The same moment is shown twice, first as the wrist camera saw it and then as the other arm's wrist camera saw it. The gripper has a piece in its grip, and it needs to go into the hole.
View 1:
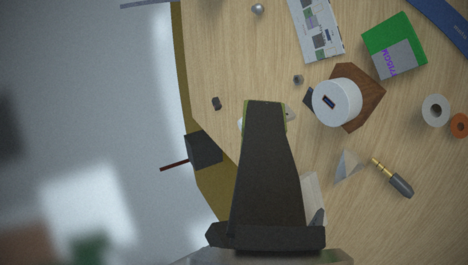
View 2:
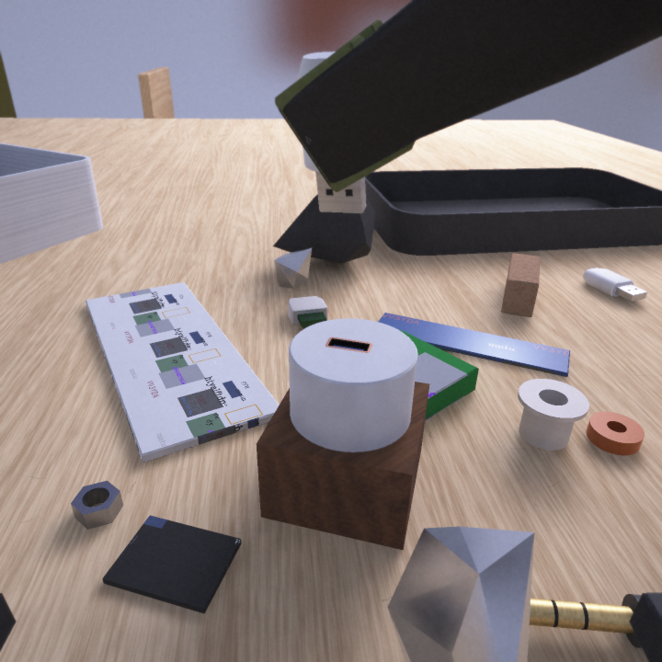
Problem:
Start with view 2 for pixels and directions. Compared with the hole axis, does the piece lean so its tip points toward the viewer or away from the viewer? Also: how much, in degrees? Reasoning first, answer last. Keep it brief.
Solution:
Tip at (342, 209)
10 mm back along its center line: (340, 173)
If it were straight, that would be at (344, 171)
The difference has a component of 1.3 px toward the viewer
At about 0.86 px/mm, that's 1.3 / 0.86 = 1.5 mm
Its tail end leans asin(1.5 / 10) = 9° that way, so its tip points away from the viewer
So: 9 degrees away
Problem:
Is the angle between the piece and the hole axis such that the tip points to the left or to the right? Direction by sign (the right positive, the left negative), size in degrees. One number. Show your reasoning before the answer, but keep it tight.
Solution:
Tip at (342, 209)
10 mm back along its center line: (340, 173)
If it were straight, that would be at (344, 171)
The difference has a component of 3.6 px to the left
At about 3.86 px/mm, that's 3.6 / 3.86 = 0.9 mm
Its tail end leans asin(0.9 / 10) = 5° that way, so its tip points to the right
So: +5
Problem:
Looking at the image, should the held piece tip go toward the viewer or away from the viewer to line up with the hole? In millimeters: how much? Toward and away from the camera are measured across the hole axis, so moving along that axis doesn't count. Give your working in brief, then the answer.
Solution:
View 2: tip at (342, 209), hole at (349, 344)
View 1: tip at (290, 111), hole at (328, 102)
Let g be the gap along the axis, d the offset away from view 2's camera, and s the offset to the right in view 2
s ≈ -3.1 mm
In view 2 it looks 36.3 mm out along the axis: 0.86 g + 0.5 d + 0.01 s = 36.3
In view 1 it looks 26.9 mm out along the axis: 0.6 g - 0.54 d - 0.59 s = 26.9
Solving: g = 42.1 mm, d = 0.3 mm
So: 0.3 mm toward
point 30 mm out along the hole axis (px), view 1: (305, 109)
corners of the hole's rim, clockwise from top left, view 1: (324, 95), (334, 104), (332, 109), (322, 99)
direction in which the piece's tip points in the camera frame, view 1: [0.90, -0.34, 0.27]
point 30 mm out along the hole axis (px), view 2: (352, 252)
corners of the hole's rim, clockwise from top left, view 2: (331, 338), (370, 344), (367, 351), (327, 345)
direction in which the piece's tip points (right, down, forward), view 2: [0.08, 0.80, 0.60]
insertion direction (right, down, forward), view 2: [-0.02, 0.88, 0.48]
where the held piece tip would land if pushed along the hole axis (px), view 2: (338, 344)
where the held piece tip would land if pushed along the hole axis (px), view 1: (325, 100)
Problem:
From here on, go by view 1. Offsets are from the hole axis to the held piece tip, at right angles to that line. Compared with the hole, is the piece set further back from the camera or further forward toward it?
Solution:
Further back
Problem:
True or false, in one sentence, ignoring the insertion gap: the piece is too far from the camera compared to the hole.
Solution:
True, it is too far from the camera.
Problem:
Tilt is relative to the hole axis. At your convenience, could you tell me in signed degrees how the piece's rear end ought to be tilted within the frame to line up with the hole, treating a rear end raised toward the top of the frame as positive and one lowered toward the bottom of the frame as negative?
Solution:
+3°
